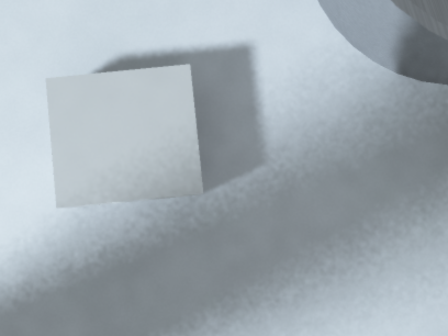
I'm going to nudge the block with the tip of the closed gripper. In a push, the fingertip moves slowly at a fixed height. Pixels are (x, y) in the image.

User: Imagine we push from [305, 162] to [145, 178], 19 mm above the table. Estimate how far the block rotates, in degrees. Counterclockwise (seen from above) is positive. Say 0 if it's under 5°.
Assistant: -25
